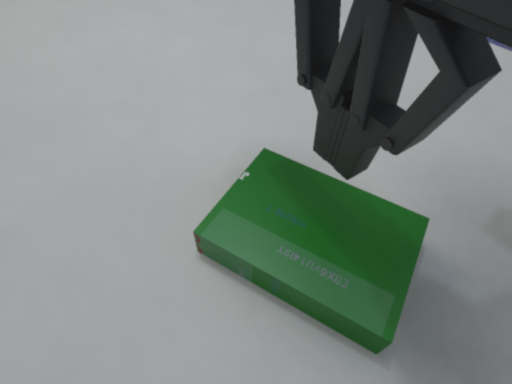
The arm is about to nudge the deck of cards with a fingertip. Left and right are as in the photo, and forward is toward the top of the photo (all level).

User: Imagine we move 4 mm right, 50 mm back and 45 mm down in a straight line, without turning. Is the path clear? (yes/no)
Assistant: no
